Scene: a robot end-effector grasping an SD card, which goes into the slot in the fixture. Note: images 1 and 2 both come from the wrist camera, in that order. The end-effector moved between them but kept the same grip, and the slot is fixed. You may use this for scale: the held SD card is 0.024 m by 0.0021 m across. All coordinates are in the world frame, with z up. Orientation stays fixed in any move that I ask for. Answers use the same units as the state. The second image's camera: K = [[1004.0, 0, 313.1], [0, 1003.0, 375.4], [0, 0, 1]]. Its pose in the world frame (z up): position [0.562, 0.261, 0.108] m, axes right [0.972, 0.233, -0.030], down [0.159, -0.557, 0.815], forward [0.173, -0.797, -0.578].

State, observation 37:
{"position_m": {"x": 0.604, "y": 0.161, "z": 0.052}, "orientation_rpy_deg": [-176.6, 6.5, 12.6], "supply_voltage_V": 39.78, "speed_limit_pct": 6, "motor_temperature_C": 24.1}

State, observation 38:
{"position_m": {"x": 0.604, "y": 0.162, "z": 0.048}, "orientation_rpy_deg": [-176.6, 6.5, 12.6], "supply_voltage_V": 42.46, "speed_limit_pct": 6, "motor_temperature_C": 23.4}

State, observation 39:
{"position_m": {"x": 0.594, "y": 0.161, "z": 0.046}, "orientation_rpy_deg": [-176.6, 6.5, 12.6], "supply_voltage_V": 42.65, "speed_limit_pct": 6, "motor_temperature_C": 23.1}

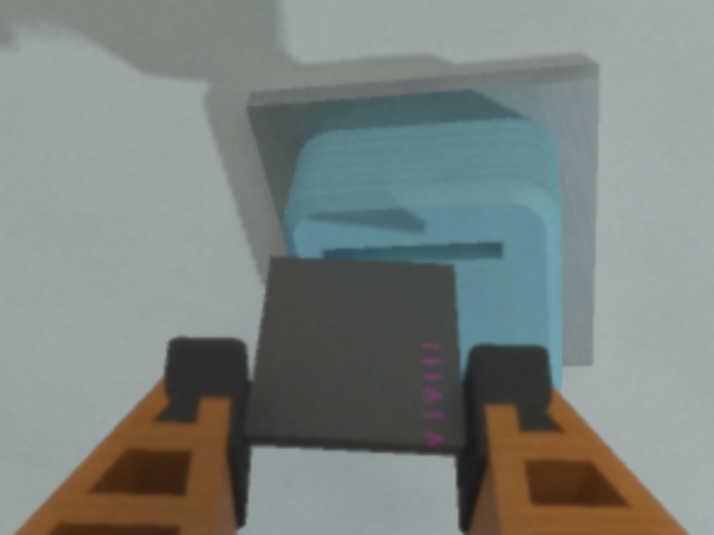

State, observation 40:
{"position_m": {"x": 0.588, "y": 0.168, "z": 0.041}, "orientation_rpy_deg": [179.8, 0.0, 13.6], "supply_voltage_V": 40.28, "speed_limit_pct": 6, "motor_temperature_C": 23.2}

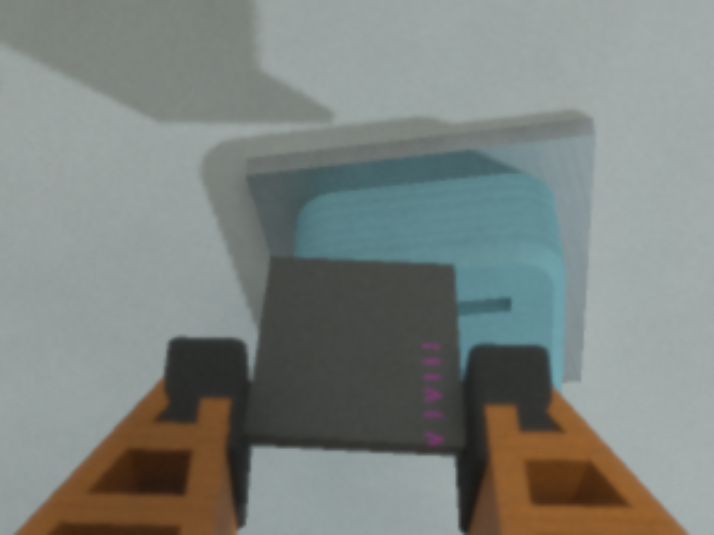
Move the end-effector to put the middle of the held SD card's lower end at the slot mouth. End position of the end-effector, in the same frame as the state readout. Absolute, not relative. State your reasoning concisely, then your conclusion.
Now at {"x": 0.588, "y": 0.168, "z": 0.041}
Move by {"x": 0.011, "y": -0.008, "z": -0.001}
x: 0.588 + 0.011 = 0.599
y: 0.168 - 0.008 = 0.160
z: 0.041 - 0.001 = 0.040
Answer: {"x": 0.599, "y": 0.160, "z": 0.040}

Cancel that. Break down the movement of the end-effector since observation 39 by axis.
{"x": -0.006, "y": 0.007, "z": -0.005}

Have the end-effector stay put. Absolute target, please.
{"x": 0.588, "y": 0.168, "z": 0.041}

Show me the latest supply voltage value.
40.28 V
